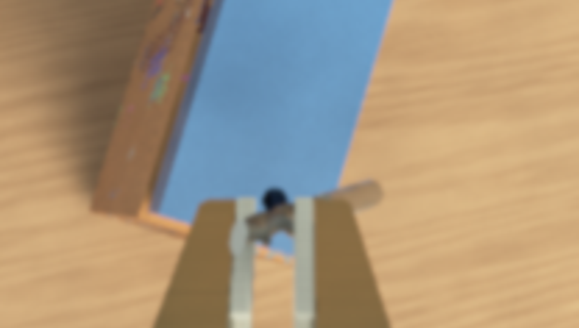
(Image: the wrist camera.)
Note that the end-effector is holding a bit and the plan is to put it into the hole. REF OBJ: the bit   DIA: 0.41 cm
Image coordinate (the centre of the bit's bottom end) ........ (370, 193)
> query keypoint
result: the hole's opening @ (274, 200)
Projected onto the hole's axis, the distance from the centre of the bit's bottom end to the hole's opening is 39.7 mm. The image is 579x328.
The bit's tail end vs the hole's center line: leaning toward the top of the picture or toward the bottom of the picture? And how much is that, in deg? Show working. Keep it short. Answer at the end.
Leading end at (370, 193)
50 mm back along its center line: (270, 226)
If it were straight, that would be at (479, 192)
The difference has a component of 34.4 px toward the bottom of the picture
At about 8.76 px/mm, that's 34.4 / 8.76 = 3.9 mm
Its tail end leans asin(3.9 / 50) = 4° that way, so its leading end points toward the top of the picture
=> Down, 4°

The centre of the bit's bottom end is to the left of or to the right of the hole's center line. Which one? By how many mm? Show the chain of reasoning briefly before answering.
Leading end at (370, 193), hole at (274, 200)
Gap along the axis ≈ 39.7 mm
Pushed straight in, it lands at (312, 194)
Its miss has a component of 37.9 px right
Scale that way ≈ 5.75 px/mm
Offset = 37.9 / 5.75 = 6.6 mm
=> Right, 6.6 mm

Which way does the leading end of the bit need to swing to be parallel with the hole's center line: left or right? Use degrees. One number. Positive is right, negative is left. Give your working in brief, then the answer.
Leading end at (370, 193)
50 mm back along its center line: (270, 226)
If it were straight, that would be at (479, 192)
The difference has a component of 196.4 px left
At about 8.52 px/mm, that's 196.4 / 8.52 = 23.1 mm
Its tail end leans asin(23.1 / 50) = 28° that way, so its leading end points right
=> -28

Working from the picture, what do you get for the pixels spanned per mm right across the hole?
5.8

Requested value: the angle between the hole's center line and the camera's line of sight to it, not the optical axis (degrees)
11°

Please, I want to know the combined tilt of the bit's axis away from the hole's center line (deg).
28°
